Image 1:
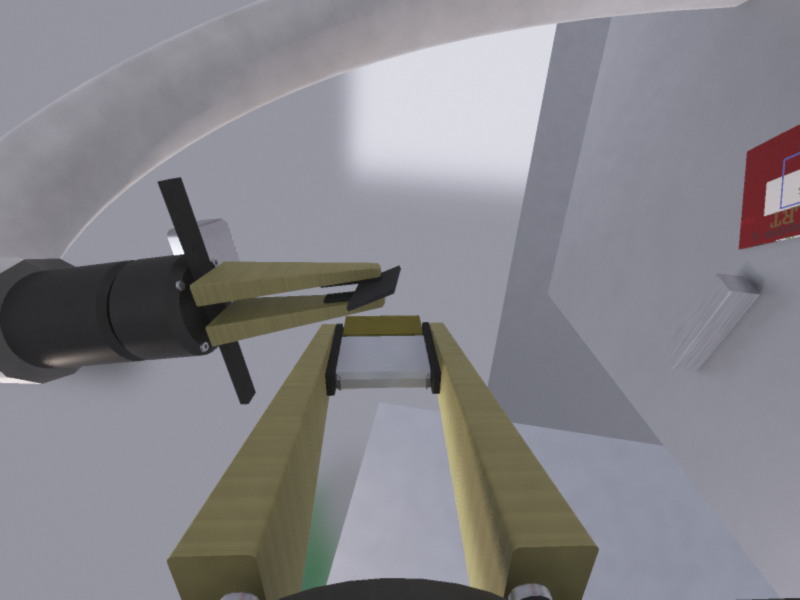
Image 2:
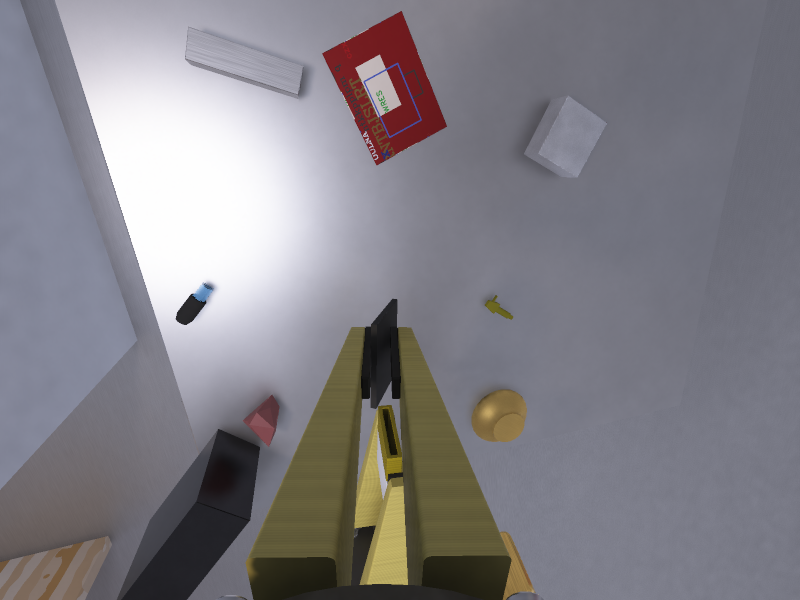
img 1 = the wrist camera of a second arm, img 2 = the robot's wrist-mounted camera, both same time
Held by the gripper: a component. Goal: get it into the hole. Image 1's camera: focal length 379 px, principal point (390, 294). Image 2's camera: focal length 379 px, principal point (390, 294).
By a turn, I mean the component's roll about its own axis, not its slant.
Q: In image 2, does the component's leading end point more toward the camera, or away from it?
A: Away
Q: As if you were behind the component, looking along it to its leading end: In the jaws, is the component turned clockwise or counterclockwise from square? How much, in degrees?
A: 17.8° clockwise
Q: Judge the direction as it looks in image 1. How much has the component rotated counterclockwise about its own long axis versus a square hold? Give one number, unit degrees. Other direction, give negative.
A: 17.8
